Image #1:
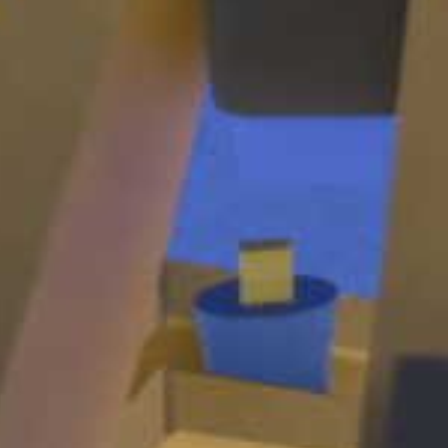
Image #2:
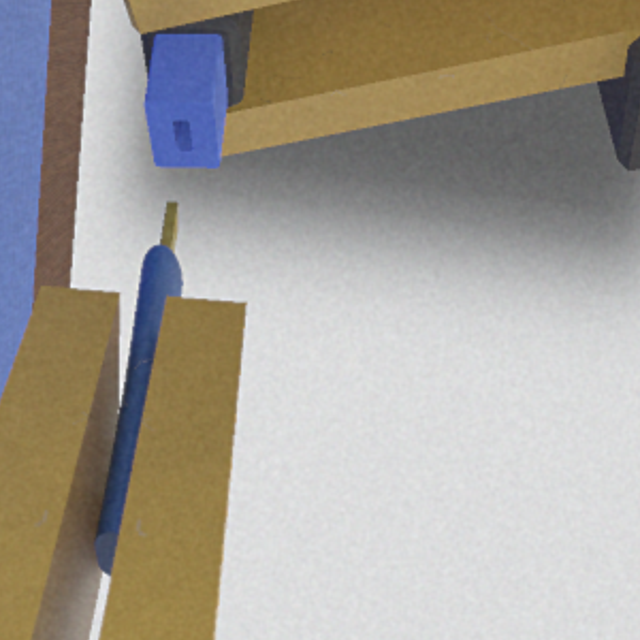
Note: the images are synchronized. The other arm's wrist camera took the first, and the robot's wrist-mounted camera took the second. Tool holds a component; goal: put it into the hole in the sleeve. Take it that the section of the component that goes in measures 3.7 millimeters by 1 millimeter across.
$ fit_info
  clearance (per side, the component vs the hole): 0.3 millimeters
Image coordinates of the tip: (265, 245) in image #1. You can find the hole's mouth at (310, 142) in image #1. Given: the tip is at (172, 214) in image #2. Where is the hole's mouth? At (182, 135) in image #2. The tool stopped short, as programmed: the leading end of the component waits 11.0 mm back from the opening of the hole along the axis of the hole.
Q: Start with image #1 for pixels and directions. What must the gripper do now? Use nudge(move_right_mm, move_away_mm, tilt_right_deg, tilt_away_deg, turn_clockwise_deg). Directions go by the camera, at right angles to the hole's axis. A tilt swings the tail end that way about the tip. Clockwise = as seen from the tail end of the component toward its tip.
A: nudge(3.0, 0.6, 0, -1, -5)
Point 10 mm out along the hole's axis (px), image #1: (308, 229)
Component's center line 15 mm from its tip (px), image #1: (267, 351)
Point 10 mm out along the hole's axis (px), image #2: (170, 225)
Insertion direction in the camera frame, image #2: [0.12, -0.91, 0.39]
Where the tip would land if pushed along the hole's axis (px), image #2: (186, 113)
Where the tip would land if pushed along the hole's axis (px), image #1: (263, 150)
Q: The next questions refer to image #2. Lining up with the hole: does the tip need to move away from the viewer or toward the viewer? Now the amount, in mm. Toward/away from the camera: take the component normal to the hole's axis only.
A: Away, 3.0 mm
